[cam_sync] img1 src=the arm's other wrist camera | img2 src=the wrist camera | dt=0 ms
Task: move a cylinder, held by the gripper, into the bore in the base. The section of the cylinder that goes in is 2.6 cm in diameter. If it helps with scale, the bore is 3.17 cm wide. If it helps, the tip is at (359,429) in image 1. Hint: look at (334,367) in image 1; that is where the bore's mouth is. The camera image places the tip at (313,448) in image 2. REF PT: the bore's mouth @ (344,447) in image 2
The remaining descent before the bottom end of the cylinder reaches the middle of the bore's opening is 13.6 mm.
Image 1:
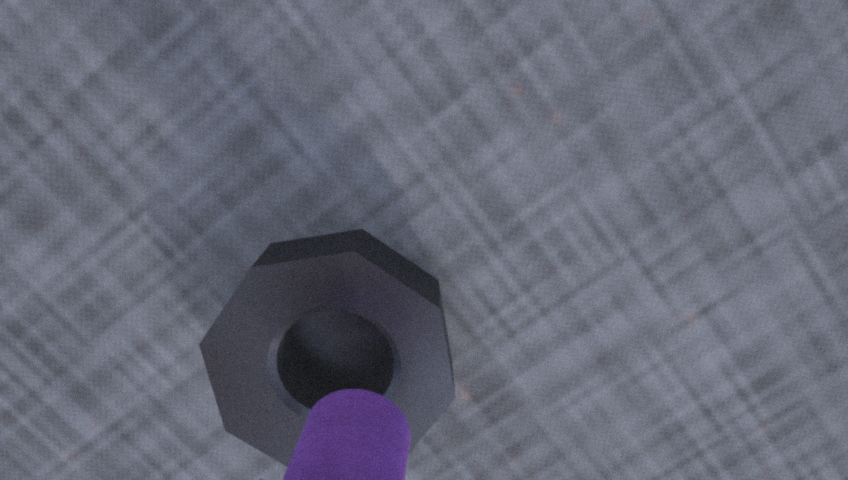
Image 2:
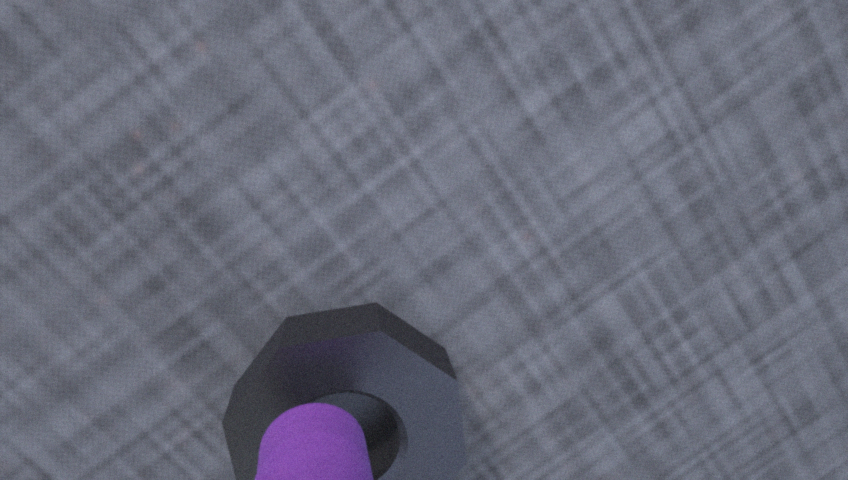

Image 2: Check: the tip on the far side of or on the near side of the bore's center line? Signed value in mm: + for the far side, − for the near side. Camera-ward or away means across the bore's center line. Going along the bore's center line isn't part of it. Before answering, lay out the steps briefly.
Image 2: tip at (313,448), bore at (344,447)
Image 1: tip at (359,429), bore at (334,367)
Let g be the gap along the axis, d the offset away from image 2's camera, and s the offset to the right in image 2
s ≈ -8.0 mm
In image 2 it looks -0.2 mm out along the axis: 0.57 g + 0.82 d + 0.03 s = -0.2
In image 1 it looks 12.8 mm out along the axis: 0.51 g - 0.83 d + 0.23 s = 12.8
Solving: g = 13.5 mm, d = -9.3 mm
Answer: -9.3

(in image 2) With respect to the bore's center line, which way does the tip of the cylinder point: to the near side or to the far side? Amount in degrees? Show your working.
If it were straight, the cylinder would be seen about 35° from end-on
It's seen about 31° from end-on
Its back end leans 35 - 31 = 4° to the near side, so its tip points to the far side
Answer: 4° to the far side

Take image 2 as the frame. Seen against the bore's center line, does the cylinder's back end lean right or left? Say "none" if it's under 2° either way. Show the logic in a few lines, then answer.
Tip at (313,448)
10 mm back along its center line: (314,471)
If it were straight, that would be at (311,474)
The difference has a component of 2.9 px right
At about 4.35 px/mm, that's 2.9 / 4.35 = 0.7 mm
Its back end leans asin(0.7 / 10) = 4° that way, so its tip points left
Answer: Right
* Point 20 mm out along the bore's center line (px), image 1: (321,410)
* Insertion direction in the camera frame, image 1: [0.00, -0.29, 0.96]
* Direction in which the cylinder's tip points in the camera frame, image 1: [0.07, -0.35, 0.93]
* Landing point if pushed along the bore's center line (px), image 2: (315,417)
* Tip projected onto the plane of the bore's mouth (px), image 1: (364,399)
